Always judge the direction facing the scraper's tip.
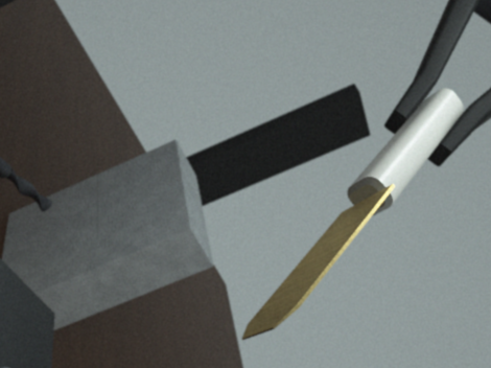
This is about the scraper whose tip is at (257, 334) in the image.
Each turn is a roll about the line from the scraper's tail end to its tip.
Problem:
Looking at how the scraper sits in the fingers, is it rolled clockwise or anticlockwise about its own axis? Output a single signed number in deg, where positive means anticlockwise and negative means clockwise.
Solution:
-17.7
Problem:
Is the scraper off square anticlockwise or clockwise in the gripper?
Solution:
Clockwise
